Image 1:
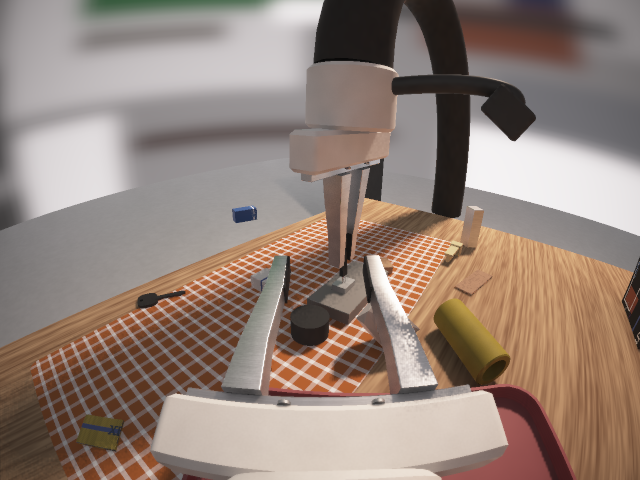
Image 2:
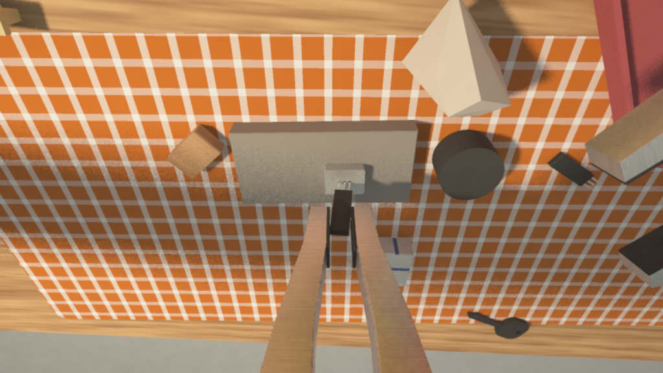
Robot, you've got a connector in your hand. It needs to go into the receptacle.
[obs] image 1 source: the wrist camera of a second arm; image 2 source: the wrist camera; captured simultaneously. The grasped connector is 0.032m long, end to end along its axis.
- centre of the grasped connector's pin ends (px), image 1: (343, 281)
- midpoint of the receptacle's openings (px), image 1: (343, 282)
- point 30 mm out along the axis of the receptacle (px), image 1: (345, 253)
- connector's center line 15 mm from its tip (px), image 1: (343, 266)
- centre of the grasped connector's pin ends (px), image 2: (344, 182)
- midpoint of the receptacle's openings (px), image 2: (344, 182)
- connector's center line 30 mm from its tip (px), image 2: (339, 229)
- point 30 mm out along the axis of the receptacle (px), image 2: (345, 222)
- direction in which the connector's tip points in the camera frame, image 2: [0.10, -0.71, 0.70]
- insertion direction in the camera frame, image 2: [0.01, -0.59, 0.80]
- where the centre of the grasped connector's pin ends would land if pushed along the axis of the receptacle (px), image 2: (344, 182)
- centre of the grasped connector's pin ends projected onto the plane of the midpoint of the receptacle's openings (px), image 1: (343, 282)

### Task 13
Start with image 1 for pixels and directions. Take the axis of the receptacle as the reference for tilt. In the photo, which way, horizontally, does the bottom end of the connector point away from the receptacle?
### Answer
Right

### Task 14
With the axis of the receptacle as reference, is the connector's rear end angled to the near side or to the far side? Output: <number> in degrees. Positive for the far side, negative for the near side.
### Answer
9
